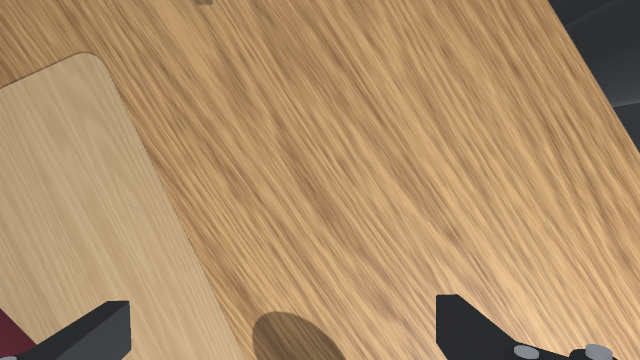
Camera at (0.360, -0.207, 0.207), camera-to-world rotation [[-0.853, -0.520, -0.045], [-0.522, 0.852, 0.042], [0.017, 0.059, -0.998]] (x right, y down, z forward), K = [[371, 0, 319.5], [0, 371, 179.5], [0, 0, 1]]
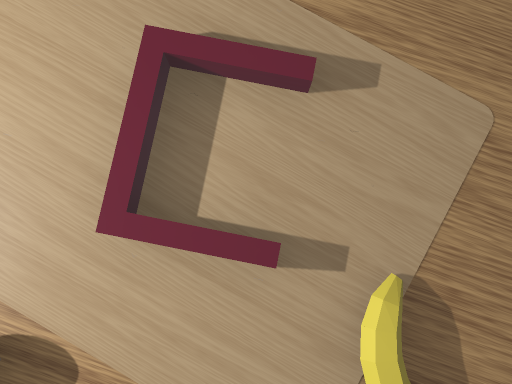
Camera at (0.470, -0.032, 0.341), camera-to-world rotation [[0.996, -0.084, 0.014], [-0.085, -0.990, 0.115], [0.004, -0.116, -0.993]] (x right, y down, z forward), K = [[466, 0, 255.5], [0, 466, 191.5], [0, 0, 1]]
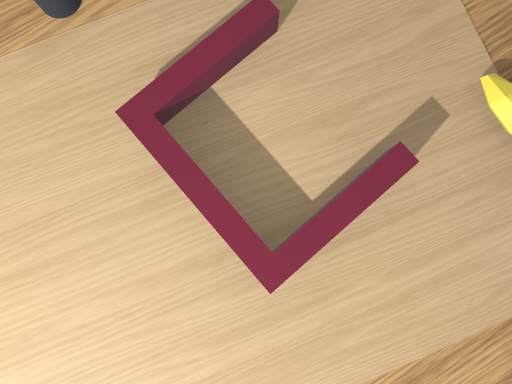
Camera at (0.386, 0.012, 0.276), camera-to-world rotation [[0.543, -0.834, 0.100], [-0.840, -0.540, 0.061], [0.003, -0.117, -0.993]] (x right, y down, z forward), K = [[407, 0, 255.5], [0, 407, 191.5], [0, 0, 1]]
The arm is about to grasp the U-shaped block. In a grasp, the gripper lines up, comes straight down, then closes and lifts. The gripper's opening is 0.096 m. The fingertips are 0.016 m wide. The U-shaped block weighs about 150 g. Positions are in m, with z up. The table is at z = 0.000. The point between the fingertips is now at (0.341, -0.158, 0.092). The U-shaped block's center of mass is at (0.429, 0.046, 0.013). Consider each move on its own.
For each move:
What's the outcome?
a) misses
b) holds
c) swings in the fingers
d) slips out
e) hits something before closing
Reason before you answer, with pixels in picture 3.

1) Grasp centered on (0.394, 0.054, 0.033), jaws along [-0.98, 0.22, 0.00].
Open fingertips: (143, 247) and (259, 136)
Their height above the table: 0.033 m
Way in: clear.
Between the pads: nothing. They close 0.006 m short of it.
Answer: a

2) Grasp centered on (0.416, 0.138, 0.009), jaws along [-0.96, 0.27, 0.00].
Open fingertips: (67, 147) and (176, 56)
Their height above the table: 0.009 m
Way in: clear.
Between the pads: nothing. They close 0.002 m to the side of it.
Answer: a

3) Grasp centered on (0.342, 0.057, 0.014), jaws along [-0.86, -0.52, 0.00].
Open fingertips: (152, 338) and (161, 185)
Their height above the table: 0.014 m
Way in: a finger hits the U-shaped block at (170, 172).
Answer: e

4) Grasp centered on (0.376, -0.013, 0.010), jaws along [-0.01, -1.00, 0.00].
Open fingertips: (217, 233) and (341, 317)
Their height above the table: 0.010 m
Way in: a finger hits the U-shaped block at (221, 222).
Answer: e

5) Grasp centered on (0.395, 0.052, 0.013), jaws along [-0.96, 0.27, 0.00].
Open fingertips: (152, 245) and (264, 147)
Their height above the table: 0.013 m
Way in: clear.
The fingers overlap it by 0.013 m from their tips.
Width at the pads: 0.016 m
Once gripped, the pads press on it head-on.
Weight: about 150 g
Center of mass: (246, 157), 0.037 m horizontally from the middle of where it's gripped
The pads can hold that.
Answer: b

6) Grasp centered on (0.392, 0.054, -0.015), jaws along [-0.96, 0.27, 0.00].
Open fingertips: (158, 246) and (259, 157)
Their height above the table: -0.015 m
Way in: a finger hits the table at (160, 254).
Answer: e
